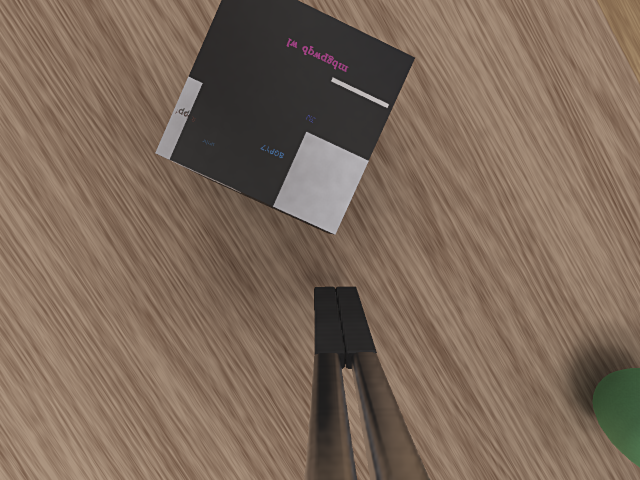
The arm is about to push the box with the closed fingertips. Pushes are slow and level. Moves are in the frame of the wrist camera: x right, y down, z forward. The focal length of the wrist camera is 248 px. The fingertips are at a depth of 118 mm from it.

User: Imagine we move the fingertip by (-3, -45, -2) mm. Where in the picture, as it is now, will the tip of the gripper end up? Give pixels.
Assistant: (328, 198)

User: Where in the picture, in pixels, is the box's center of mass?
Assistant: (291, 130)

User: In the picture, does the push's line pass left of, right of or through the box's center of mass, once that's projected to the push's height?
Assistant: Right of it

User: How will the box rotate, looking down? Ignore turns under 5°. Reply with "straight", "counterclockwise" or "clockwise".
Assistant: counterclockwise

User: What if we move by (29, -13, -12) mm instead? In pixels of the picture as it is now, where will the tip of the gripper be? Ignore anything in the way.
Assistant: (404, 268)

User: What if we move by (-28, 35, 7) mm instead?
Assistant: (278, 359)
